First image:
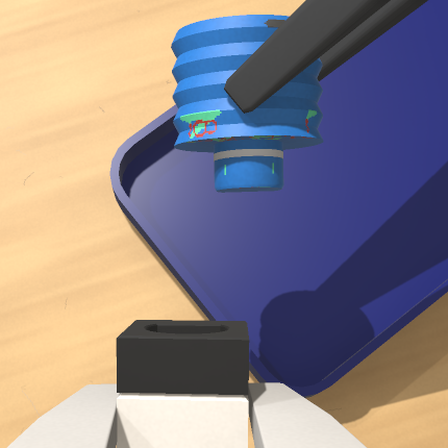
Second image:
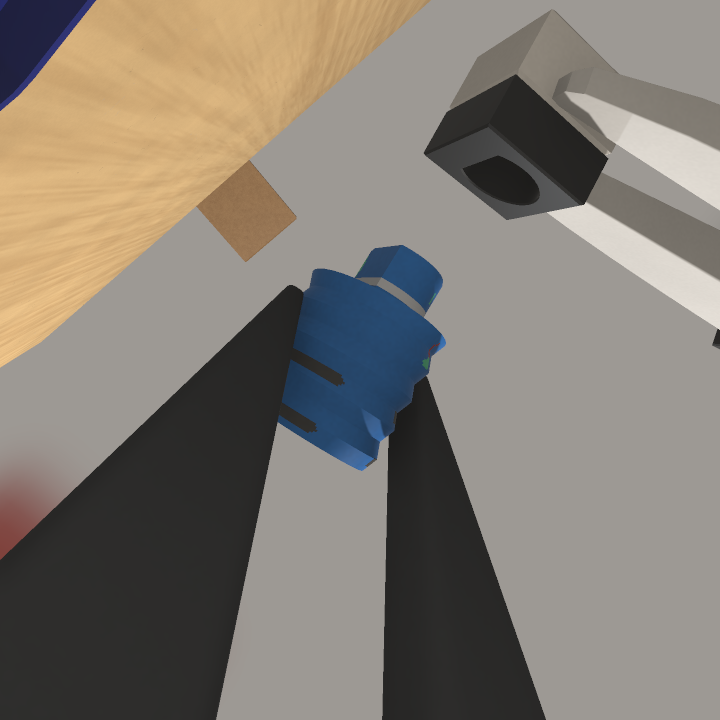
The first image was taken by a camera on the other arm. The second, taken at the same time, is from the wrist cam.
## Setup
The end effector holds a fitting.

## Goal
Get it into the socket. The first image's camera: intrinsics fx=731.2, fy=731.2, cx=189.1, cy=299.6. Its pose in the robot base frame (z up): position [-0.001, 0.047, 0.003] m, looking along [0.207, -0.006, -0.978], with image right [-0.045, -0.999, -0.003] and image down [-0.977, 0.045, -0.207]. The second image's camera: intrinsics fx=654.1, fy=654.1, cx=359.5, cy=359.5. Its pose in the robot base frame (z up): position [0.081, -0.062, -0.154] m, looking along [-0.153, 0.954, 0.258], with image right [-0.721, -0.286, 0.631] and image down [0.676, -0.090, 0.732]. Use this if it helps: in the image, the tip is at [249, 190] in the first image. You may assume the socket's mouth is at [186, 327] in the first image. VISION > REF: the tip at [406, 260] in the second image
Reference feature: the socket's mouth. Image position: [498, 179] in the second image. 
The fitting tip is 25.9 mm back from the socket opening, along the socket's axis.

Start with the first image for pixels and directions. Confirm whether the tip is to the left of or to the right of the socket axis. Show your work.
Tip at [249, 190], socket at [186, 327]
Gap along the axis ≈ 25.9 mm
Pushed straight in, it lands at [247, 320]
Its miss has a component of 60.3 px to the right
Scale that way ≈ 5.17 px/mm
Offset = 60.3 / 5.17 = 11.7 mm
Answer: right
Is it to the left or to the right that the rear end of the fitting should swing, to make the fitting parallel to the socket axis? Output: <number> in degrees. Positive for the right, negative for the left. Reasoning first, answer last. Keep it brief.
Tip at [249, 190]
30 mm back along its center line: [245, 35]
If it were straight, that would be at [251, 33]
The difference has a component of 5.2 px to the left
At about 5.15 px/mm, that's 5.2 / 5.15 = 1.0 mm
Its rear end leans asin(1.0 / 30) = 2° that way, so its tip points to the right
Answer: 2
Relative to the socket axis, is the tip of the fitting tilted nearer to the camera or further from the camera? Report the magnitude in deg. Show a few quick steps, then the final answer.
Tip at [249, 190]
30 mm back along its center line: [245, 35]
If it were straight, that would be at [251, 33]
The difference has a component of 1.3 px further from the camera
At about 1.37 px/mm, that's 1.3 / 1.37 = 0.9 mm
Its rear end leans asin(0.9 / 30) = 2° that way, so its tip points nearer to the camera
Answer: nearer, 2°
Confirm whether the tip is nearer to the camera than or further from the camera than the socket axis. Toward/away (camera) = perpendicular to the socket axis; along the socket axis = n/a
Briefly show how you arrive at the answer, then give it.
The first image: tip at [249, 190], socket at [186, 327]
The second image: tip at [406, 260], socket at [498, 179]
Let g be the gap along the axis, d the offset away from the first image's camera, and s the offset to the right in the first image
s ≈ 11.7 mm
In the first image it looks 27.3 mm out along the axis: 0.99 g + 0.14 d - 0.01 s = 27.3
In the second image it looks -6.5 mm across the axis (right is positive): -0.92 d + 0.39 s = -6.5
Solving: g = 26.0 mm, d = 12.0 mm
Answer: further
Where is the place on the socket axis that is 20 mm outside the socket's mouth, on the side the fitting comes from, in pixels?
[187, 219]
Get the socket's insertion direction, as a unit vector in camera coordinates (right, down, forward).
[-0.01, 1.00, 0.10]
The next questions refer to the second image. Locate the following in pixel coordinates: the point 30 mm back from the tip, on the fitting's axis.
[303, 427]
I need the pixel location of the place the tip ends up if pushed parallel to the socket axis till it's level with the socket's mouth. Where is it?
[483, 121]
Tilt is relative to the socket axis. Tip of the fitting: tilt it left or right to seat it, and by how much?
Left by 2°
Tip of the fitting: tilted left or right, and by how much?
Right by 2°
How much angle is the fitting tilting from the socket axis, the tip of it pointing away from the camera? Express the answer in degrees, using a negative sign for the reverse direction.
-1
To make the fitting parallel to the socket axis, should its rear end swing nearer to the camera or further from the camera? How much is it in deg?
nearer, 1°
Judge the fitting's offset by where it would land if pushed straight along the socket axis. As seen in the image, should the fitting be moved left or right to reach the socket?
Right
